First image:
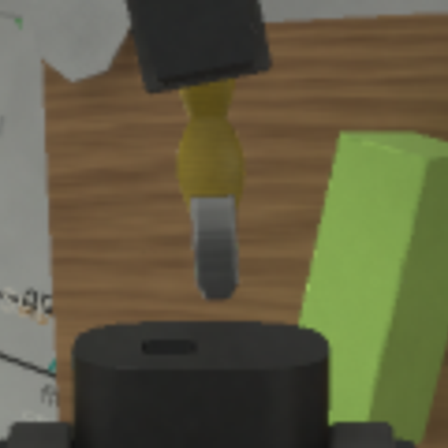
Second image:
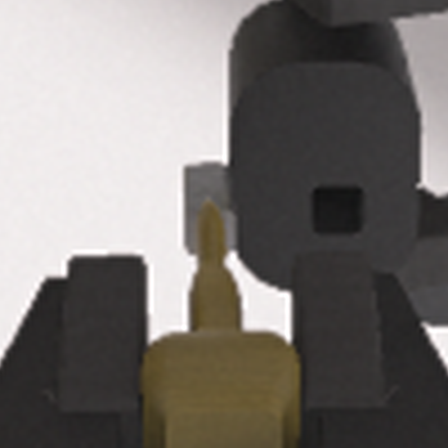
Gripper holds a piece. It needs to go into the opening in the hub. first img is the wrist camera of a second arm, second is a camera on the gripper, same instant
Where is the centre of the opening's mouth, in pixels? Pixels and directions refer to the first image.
[168, 347]

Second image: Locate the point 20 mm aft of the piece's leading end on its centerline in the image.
[213, 285]

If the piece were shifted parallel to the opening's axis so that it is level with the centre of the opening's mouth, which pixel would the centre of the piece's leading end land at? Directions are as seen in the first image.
[218, 316]

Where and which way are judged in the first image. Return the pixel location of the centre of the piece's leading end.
[218, 296]

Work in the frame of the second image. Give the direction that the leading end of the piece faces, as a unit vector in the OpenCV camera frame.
[-0.05, -0.56, 0.83]

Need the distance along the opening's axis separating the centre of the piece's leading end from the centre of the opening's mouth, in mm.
2.1

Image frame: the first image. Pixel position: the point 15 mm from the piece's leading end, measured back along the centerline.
[210, 155]

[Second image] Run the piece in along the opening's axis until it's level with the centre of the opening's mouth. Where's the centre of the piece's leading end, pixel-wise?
[206, 165]

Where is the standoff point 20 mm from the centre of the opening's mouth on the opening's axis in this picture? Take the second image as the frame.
[351, 310]

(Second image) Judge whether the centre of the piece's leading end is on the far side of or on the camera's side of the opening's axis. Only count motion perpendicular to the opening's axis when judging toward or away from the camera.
camera's side

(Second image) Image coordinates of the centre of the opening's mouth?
[337, 210]

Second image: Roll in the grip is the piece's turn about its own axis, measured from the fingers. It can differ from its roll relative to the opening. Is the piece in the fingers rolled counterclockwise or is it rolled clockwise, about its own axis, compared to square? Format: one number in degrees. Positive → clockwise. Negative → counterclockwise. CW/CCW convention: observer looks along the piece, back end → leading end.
0

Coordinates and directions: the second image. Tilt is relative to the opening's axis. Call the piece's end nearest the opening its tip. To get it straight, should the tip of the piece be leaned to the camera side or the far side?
Lean it 3° to the far side.

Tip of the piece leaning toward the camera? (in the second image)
Yes

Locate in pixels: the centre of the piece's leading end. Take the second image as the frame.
[206, 174]

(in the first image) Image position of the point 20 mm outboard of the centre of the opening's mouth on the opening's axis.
[167, 142]

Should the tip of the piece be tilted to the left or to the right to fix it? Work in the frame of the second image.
The tip should be tilted to the right.

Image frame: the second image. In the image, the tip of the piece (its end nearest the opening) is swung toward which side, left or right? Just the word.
left

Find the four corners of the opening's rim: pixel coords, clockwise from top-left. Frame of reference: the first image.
[142, 340], [195, 340], [195, 354], [140, 354]

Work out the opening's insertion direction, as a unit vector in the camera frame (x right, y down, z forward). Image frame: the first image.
[0.00, 0.94, 0.34]

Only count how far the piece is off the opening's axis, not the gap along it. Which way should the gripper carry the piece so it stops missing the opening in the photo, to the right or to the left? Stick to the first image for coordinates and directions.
It should carry it to the left.
